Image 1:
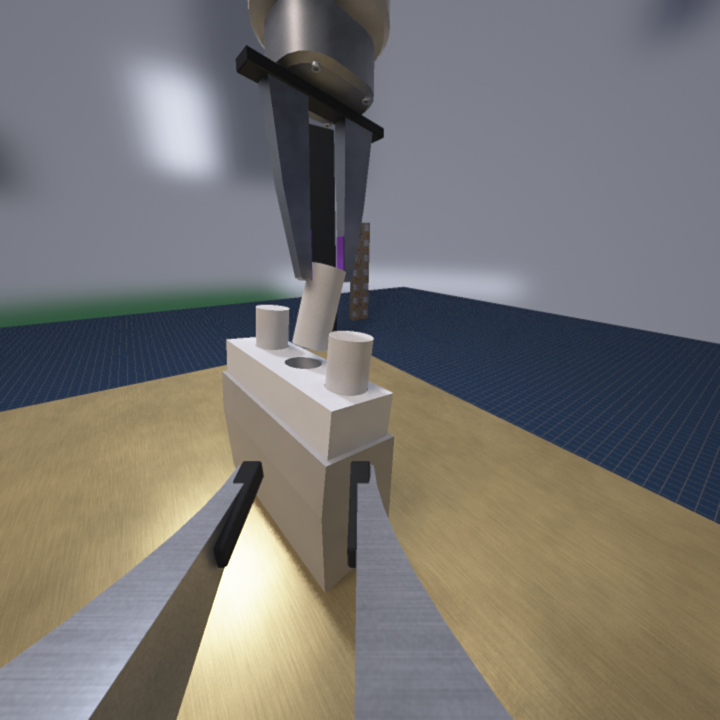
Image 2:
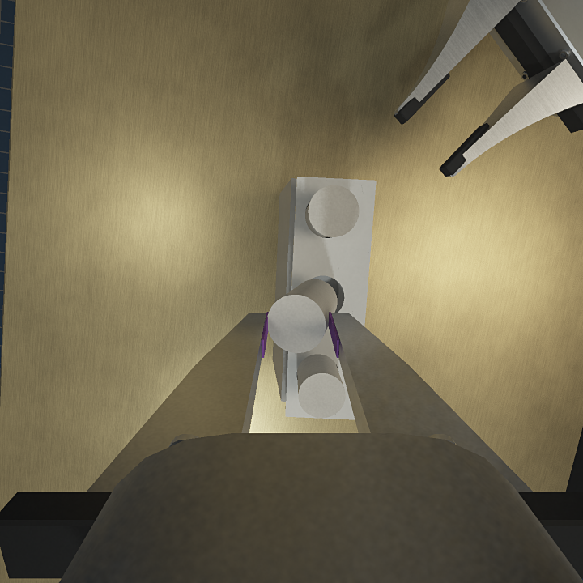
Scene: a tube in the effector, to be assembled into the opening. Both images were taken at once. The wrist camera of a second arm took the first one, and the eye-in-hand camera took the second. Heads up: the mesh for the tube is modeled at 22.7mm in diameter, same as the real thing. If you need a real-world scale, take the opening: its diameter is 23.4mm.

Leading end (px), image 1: [309, 347]
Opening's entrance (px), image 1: [303, 362]
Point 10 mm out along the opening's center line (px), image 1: [304, 347]
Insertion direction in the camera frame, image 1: [-0.10, 0.95, 0.30]
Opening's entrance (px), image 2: [322, 297]
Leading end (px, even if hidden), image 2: [315, 300]
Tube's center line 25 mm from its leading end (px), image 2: [307, 310]
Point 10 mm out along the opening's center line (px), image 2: [324, 300]
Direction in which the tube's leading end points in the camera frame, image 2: [0.21, -0.15, 0.97]
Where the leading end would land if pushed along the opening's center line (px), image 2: [314, 297]
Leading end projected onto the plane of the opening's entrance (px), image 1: [309, 361]
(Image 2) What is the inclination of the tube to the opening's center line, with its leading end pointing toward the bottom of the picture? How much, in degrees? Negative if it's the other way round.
0
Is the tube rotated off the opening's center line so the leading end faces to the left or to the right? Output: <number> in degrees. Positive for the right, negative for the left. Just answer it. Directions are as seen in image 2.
12
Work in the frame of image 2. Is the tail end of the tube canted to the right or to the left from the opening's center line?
Left
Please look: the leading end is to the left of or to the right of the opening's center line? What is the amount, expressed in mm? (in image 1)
3.5 mm right
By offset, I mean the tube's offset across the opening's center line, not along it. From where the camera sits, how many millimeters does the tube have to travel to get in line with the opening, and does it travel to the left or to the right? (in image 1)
3.5 mm, to the left
